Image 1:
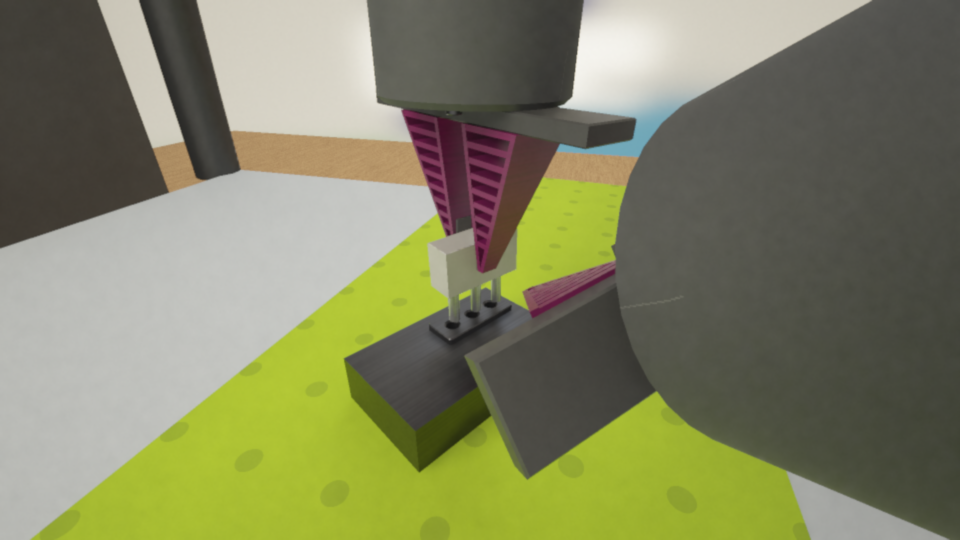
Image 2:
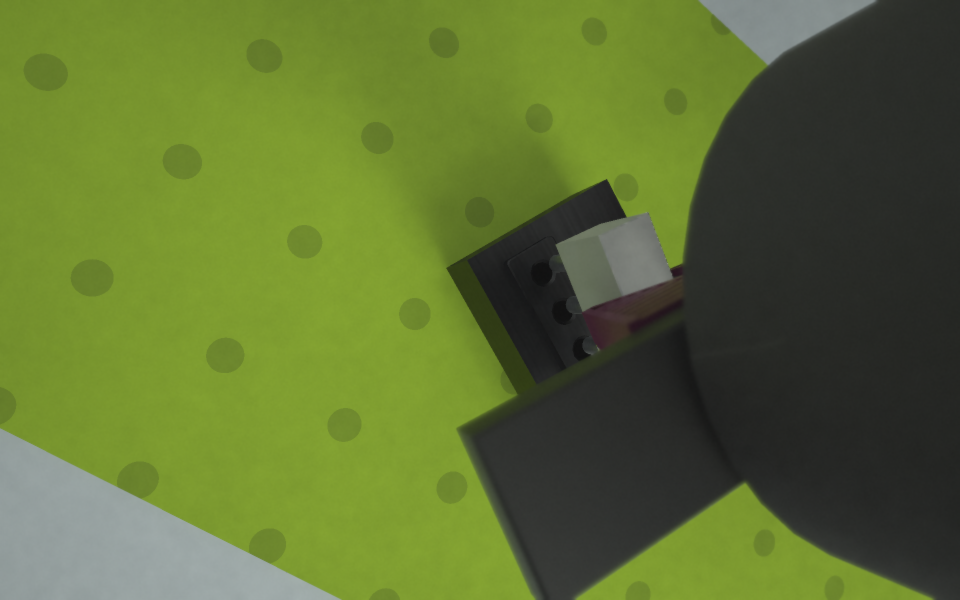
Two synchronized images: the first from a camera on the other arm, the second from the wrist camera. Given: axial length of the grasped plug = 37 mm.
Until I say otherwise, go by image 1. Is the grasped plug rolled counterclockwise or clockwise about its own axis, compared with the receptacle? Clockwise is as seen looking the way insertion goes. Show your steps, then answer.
Across its leading end, its midline runs from (450, 320) to (499, 297)
Matched to the receptacle, that would run from (452, 322) to (497, 296)
So it's rolled about 6° clockwise
=> Clockwise
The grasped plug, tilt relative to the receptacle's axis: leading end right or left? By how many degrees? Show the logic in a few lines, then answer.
Leading end at (476, 308)
30 mm back along its center line: (474, 250)
If it were straight, that would be at (476, 250)
The difference has a component of 2.4 px left
At about 2.36 px/mm, that's 2.4 / 2.36 = 1.0 mm
Its rear end leans asin(1.0 / 30) = 2° that way, so its leading end points right
=> Right, 2 degrees
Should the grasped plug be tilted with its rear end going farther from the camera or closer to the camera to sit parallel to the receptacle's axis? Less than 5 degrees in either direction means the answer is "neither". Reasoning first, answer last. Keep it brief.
Leading end at (476, 308)
30 mm back along its center line: (474, 250)
If it were straight, that would be at (476, 250)
The difference has a component of 0.6 px closer to the camera
At about 1.03 px/mm, that's 0.6 / 1.03 = 0.6 mm
Its rear end leans asin(0.6 / 30) = 1° that way, so its leading end points farther from the camera
=> neither
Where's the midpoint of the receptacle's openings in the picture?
(472, 313)
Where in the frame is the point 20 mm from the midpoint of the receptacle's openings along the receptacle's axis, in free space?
(472, 276)
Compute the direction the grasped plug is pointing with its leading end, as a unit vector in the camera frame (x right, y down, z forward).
[0.02, 0.87, 0.50]
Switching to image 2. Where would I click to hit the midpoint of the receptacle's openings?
(564, 311)
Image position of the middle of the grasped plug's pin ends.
(573, 304)
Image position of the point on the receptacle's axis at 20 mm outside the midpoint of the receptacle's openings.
(600, 309)
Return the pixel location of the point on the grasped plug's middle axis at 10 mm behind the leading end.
(592, 304)
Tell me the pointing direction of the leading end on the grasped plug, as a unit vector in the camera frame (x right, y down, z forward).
[-0.32, 0.00, 0.95]
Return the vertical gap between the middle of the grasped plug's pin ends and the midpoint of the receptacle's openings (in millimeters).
3.3 mm
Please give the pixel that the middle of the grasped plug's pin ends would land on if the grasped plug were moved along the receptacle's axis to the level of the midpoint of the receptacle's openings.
(568, 305)
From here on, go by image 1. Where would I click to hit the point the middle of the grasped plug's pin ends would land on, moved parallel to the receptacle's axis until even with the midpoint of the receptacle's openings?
(476, 314)
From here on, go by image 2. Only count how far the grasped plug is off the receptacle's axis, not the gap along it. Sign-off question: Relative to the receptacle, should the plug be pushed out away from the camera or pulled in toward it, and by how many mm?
In toward the camera, 1.3 mm
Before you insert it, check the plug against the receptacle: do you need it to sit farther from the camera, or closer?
Closer
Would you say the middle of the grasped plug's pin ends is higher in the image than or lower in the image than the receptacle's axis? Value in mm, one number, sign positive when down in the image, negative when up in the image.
-1.6
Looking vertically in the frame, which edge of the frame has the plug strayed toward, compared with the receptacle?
The top edge
